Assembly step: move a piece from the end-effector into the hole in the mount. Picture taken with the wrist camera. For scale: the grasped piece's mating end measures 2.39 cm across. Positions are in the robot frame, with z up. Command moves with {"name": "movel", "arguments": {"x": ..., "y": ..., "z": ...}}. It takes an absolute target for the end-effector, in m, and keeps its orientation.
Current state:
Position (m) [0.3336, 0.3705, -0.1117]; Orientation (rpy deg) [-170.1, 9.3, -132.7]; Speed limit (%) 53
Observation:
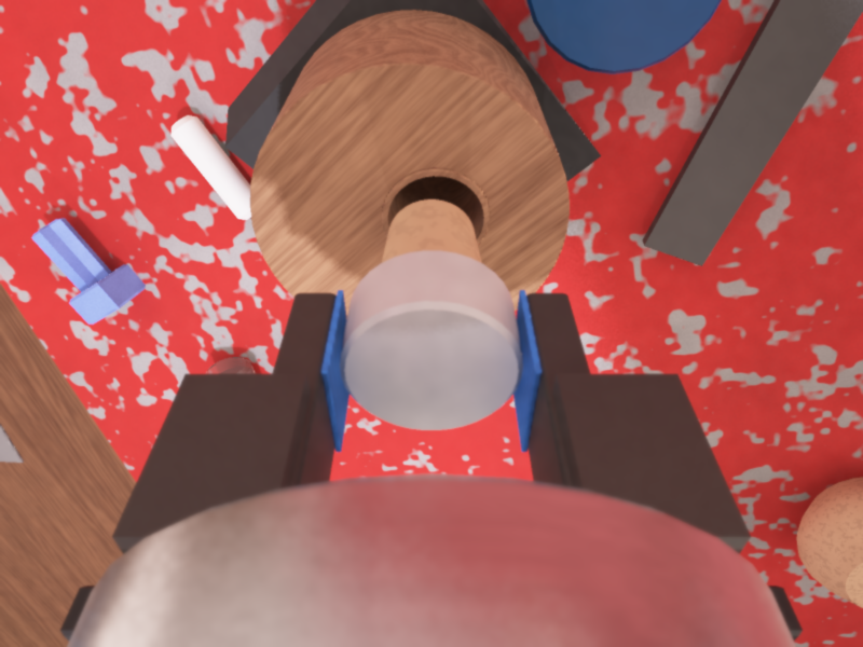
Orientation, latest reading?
[-170.1, 9.3, -132.7]
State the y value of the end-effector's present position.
0.3705 m
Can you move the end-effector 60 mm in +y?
{"name": "movel", "arguments": {"x": 0.3336, "y": 0.4305, "z": -0.1117}}
